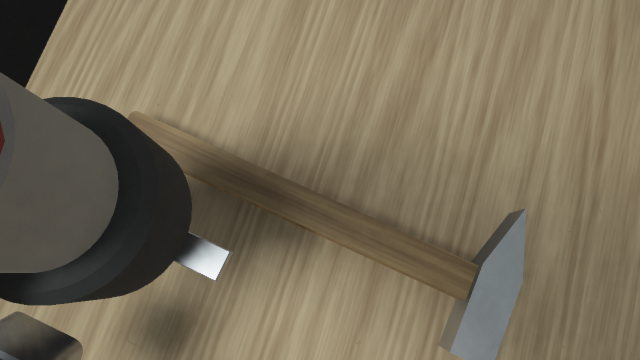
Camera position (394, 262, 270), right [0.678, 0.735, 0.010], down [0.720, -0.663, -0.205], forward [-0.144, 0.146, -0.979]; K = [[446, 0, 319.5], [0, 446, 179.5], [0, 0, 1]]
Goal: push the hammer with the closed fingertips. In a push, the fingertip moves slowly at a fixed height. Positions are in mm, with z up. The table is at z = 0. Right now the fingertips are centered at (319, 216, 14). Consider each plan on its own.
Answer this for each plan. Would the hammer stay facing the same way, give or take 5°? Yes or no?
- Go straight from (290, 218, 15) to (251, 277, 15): No
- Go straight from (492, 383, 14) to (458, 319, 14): Yes
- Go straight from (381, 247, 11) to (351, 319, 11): No
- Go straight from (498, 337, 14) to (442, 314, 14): Yes
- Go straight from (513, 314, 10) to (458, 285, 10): No
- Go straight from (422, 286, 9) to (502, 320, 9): No
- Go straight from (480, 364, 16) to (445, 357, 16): No
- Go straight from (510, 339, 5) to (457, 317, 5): Yes
